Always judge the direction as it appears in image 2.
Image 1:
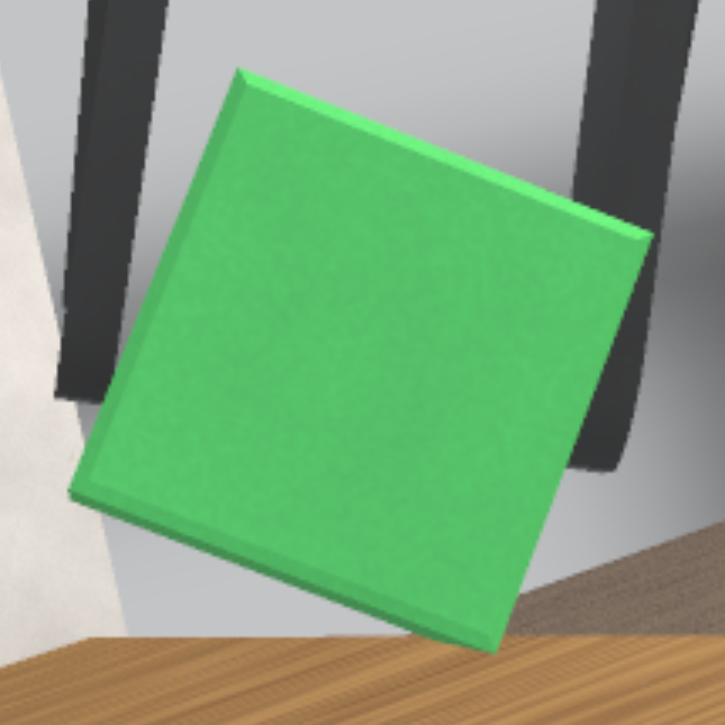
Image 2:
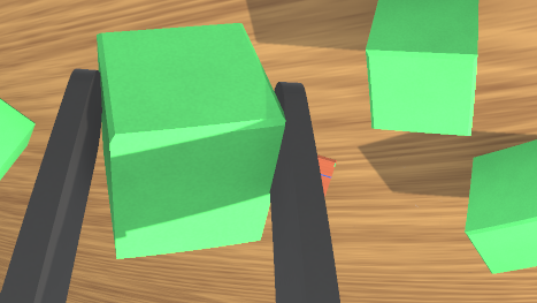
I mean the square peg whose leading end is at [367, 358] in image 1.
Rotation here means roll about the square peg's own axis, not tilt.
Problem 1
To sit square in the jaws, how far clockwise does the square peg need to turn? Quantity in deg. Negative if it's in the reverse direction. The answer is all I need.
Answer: 14
